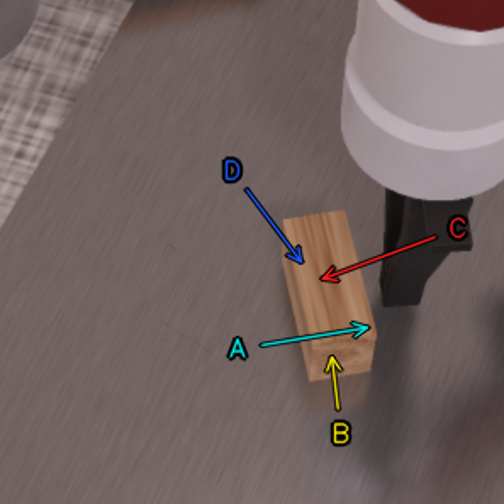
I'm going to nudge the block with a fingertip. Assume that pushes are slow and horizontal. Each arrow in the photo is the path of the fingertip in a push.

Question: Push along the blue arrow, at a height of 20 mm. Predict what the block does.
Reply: It slides along with almost no turn.
